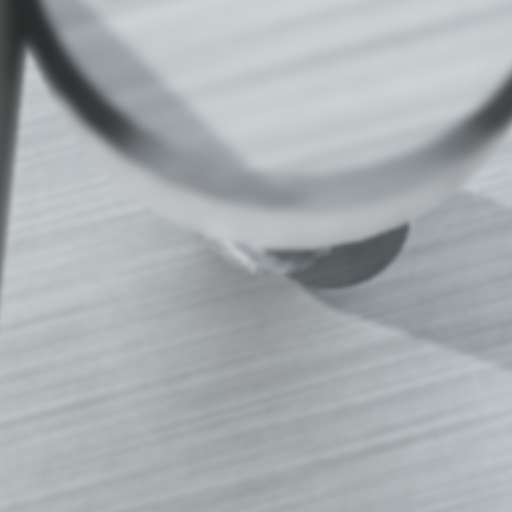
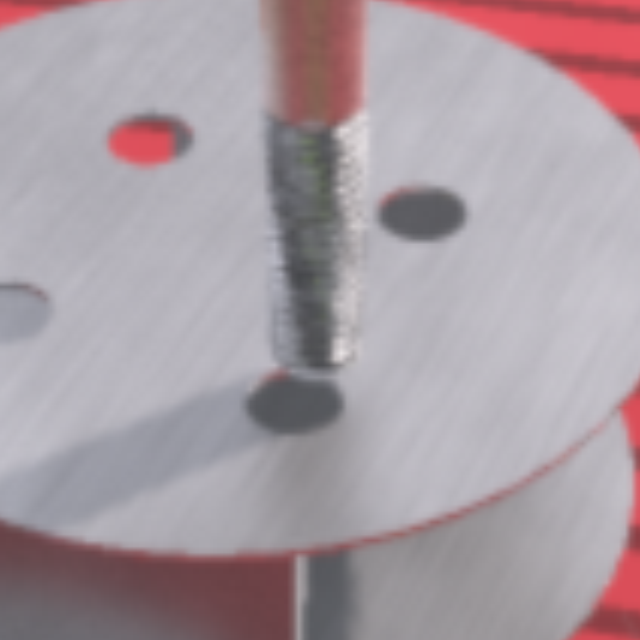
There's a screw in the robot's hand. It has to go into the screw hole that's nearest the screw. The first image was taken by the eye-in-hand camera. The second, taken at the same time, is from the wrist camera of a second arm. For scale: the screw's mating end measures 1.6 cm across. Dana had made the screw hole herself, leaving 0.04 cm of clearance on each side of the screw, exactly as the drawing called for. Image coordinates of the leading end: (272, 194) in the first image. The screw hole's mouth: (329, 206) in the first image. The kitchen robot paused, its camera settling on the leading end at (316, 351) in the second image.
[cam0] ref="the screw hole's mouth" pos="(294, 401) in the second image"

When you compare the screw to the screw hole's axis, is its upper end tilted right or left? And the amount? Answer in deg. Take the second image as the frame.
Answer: 1.3 degrees left
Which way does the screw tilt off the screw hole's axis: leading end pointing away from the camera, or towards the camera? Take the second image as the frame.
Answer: towards
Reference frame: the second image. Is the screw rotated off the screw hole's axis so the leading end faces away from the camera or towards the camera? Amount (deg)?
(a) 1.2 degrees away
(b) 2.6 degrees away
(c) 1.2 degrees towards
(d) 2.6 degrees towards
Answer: d
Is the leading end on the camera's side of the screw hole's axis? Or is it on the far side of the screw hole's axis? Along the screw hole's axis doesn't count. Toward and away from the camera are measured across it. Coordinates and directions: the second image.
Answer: far side
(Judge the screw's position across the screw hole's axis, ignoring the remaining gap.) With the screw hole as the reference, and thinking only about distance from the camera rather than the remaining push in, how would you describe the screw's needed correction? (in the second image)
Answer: Closer to the camera
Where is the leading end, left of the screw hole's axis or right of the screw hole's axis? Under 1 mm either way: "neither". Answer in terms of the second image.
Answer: right
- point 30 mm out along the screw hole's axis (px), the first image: (351, 138)
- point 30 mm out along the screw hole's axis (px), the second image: (295, 255)
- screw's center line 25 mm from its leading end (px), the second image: (315, 222)
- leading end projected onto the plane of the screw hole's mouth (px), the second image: (315, 382)
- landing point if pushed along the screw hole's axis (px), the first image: (270, 208)
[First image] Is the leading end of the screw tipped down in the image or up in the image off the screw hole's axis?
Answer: up
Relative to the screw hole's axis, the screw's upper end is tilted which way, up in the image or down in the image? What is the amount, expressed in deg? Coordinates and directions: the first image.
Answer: 2.7 degrees down
